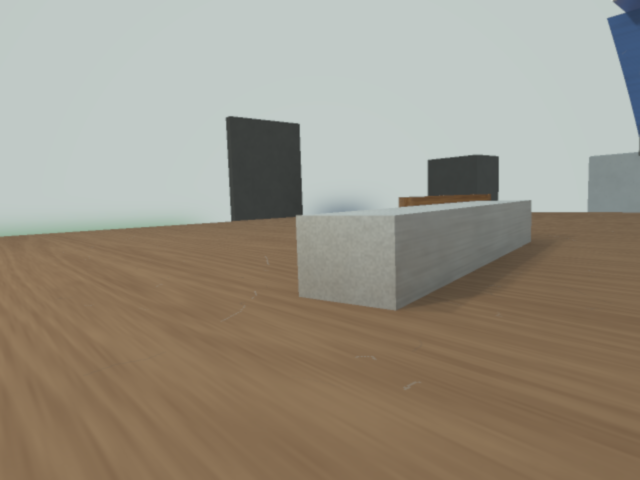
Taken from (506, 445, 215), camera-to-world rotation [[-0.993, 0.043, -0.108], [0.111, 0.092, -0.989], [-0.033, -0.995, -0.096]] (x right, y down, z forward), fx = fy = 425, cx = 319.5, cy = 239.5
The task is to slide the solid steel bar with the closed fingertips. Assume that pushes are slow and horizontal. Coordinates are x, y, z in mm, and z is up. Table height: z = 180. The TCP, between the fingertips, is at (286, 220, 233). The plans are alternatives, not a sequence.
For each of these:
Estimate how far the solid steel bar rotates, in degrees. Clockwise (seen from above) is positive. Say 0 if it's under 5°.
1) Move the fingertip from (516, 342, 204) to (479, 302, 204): 0
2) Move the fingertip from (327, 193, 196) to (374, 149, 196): -24
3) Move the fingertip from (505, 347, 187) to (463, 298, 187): 0
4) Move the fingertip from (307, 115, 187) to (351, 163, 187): 0
